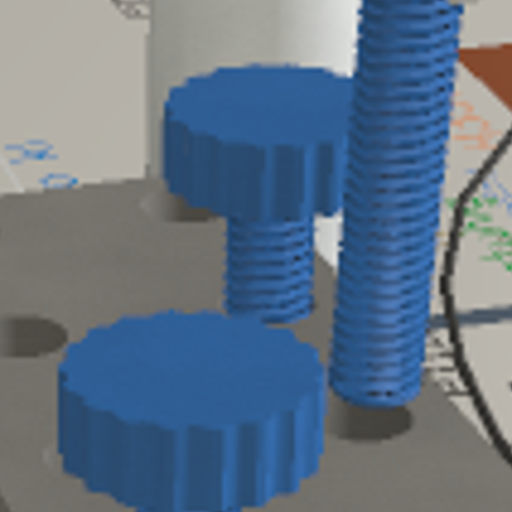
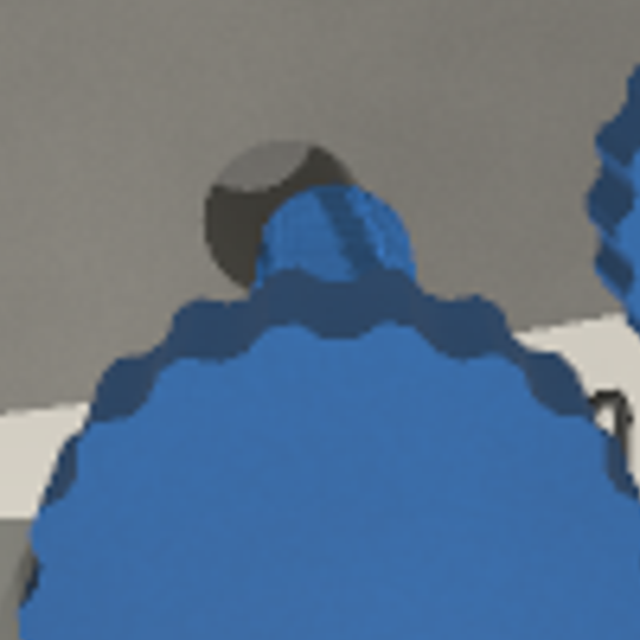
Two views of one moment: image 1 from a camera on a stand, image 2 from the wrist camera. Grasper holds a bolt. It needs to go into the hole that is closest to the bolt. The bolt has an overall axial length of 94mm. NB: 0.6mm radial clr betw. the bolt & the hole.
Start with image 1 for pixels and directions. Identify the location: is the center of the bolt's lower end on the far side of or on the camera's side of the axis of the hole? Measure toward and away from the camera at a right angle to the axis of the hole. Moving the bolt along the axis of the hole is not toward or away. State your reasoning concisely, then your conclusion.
Image 1: tip at (374, 385), hole at (361, 417)
Image 2: tip at (334, 255), hole at (285, 220)
Let g be the gap along the axis, d the offset away from image 1's camera, and s the offset to the right in image 1
s ≈ 1.7 mm
In image 1 it looks 5.4 mm out along the axis: 0.89 g + 0.46 d = 5.4
In image 2 it looks 3.4 mm across the axis (right is positive): 0.81 d - 0.58 s = 3.4
Solving: g = 3.3 mm, d = 5.4 mm
=> Far side

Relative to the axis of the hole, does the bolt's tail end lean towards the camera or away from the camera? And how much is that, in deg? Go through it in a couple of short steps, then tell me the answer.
If it were straight, the bolt would be seen about 63° from end-on
It's seen about 58° from end-on
Its tail end leans 63 - 58 = 5° towards the camera, so its tip points away from the camera
=> 5 deg towards
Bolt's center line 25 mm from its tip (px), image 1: (386, 254)
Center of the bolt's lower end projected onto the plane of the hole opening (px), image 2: (331, 247)
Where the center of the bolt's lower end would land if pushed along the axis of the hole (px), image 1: (373, 403)
